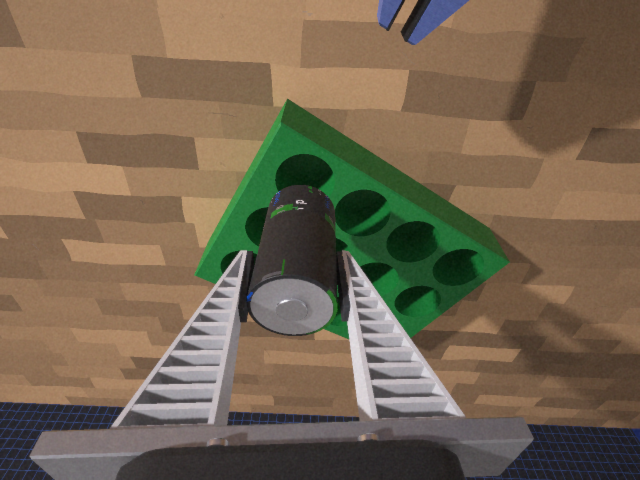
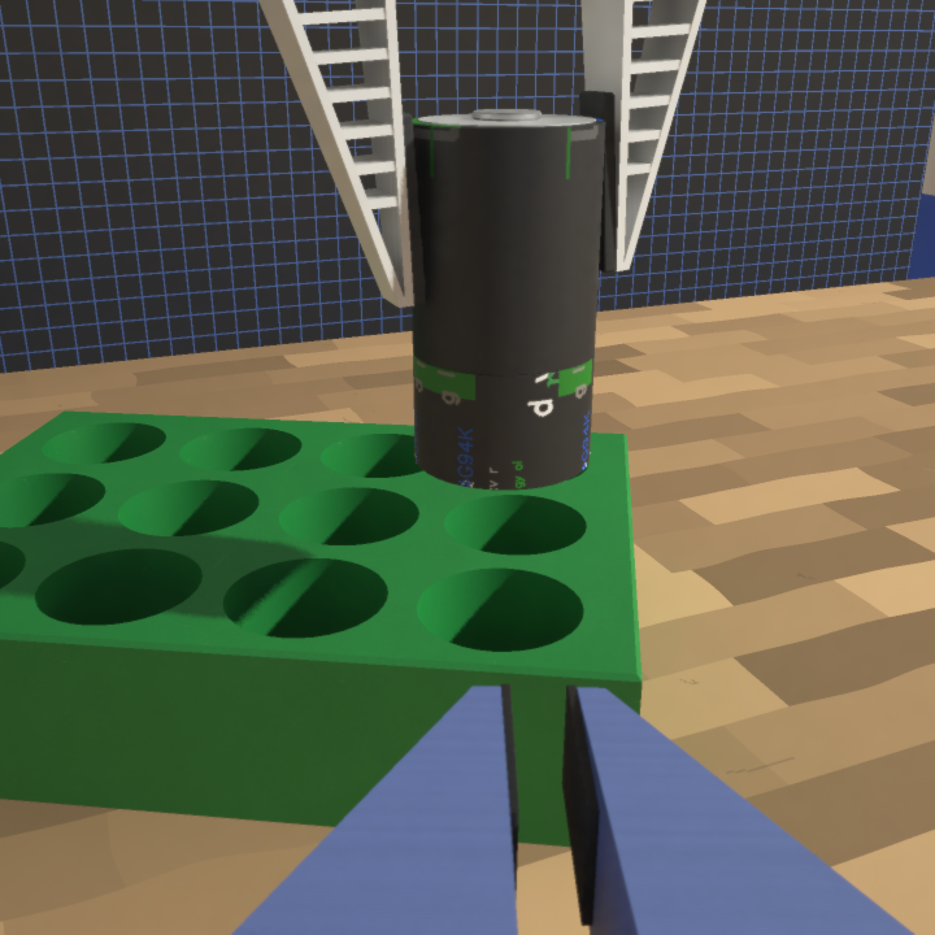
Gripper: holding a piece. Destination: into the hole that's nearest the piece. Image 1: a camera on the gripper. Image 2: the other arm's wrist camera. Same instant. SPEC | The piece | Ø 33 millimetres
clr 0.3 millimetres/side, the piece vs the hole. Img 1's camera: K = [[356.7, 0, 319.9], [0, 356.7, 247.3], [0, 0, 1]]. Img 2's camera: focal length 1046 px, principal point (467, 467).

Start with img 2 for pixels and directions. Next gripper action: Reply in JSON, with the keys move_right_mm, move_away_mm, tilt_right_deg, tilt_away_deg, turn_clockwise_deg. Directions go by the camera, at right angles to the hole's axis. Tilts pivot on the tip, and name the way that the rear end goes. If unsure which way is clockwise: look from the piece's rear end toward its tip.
{"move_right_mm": 0.0, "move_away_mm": -0.1, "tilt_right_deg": 0, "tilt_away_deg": 0, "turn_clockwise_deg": 0}
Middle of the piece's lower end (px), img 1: (301, 214)
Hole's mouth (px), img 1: (305, 181)
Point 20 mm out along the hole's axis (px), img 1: (303, 200)
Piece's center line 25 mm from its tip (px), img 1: (298, 245)
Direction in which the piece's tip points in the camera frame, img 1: [0.02, -0.63, 0.78]
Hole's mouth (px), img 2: (500, 606)
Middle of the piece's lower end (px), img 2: (502, 457)
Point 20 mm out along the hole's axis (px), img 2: (501, 516)
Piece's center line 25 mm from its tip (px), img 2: (503, 328)
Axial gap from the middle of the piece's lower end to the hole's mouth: 32.3 mm
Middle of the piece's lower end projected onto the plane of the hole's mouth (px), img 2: (500, 606)
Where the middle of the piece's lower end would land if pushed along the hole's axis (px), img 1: (305, 182)
